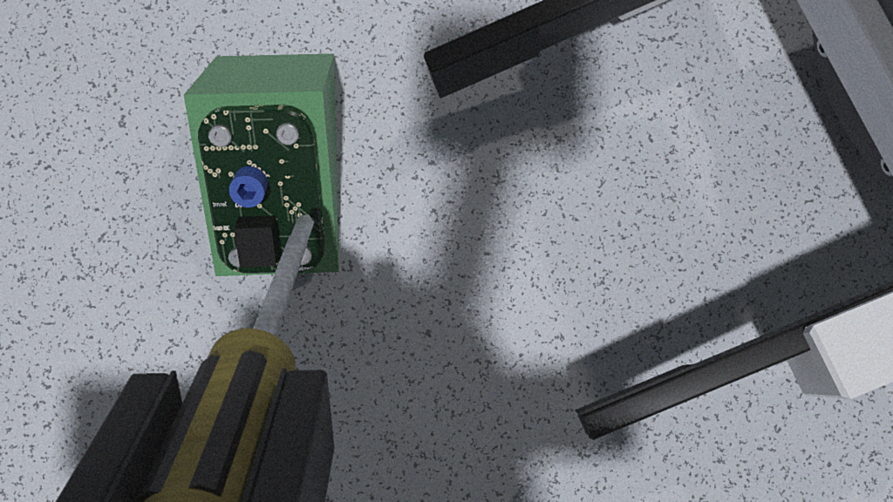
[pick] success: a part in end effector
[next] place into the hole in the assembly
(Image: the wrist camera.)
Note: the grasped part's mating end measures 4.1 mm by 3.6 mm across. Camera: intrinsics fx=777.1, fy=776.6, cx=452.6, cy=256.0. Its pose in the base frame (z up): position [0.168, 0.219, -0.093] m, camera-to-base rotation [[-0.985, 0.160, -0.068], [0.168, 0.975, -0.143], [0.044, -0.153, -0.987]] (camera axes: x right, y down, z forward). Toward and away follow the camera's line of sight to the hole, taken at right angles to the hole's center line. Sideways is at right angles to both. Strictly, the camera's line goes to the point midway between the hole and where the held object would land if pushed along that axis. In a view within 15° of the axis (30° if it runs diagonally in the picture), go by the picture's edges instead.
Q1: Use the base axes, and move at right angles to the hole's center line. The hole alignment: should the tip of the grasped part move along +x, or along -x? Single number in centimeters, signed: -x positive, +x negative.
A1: -1.30

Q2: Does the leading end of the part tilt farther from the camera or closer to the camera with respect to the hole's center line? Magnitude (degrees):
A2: 1° farther

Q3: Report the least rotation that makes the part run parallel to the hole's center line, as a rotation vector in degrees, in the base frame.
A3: [-2, -2, 1]

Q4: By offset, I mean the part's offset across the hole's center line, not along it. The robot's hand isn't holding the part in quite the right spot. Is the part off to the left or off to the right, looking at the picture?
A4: It's off to the right.

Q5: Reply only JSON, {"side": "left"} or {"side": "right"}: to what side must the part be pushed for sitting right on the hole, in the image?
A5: {"side": "left"}

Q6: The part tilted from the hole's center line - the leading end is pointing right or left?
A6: Right

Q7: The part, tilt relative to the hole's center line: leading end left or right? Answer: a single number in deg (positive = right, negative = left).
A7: 3

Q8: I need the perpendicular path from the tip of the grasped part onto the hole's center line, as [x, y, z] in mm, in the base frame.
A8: [13.0, -5.6, 2.9]

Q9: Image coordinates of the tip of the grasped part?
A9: (305, 221)

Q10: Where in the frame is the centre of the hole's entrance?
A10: (246, 191)

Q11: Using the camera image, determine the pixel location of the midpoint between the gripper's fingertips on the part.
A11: (236, 411)

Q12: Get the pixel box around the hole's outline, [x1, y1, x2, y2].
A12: [236, 183, 256, 199]

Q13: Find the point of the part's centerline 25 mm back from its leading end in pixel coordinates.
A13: (286, 273)

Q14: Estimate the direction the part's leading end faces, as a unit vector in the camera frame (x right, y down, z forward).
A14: [-0.02, -0.45, 0.89]

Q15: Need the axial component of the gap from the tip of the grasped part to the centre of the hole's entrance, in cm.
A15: 0.69

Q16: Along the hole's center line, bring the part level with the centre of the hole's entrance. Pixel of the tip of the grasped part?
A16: (308, 209)

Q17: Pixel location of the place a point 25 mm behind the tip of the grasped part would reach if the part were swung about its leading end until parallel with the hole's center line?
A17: (291, 276)
